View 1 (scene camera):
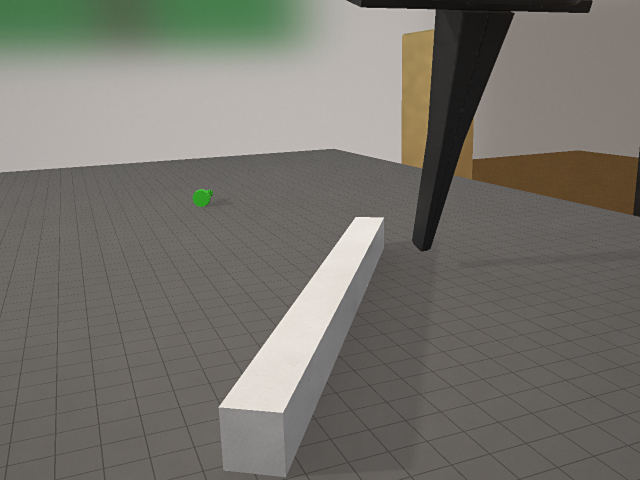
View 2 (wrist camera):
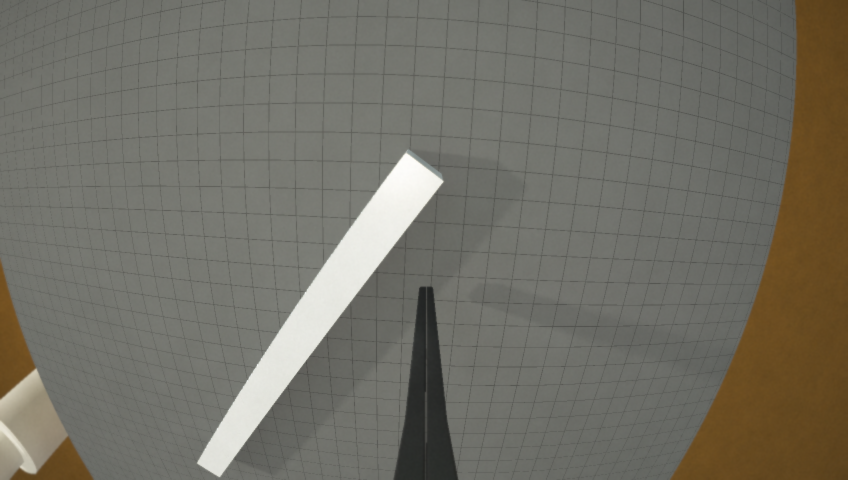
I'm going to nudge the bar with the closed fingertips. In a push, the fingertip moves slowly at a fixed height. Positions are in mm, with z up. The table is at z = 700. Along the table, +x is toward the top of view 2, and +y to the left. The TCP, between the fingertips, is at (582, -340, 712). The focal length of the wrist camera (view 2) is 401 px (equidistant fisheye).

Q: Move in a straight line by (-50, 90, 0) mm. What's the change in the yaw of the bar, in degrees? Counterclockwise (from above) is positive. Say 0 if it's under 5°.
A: 0

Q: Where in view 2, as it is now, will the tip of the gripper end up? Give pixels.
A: (249, 375)

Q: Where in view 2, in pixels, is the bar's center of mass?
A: (282, 358)

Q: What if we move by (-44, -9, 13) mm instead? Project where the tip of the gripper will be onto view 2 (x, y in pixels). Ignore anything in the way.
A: (446, 394)
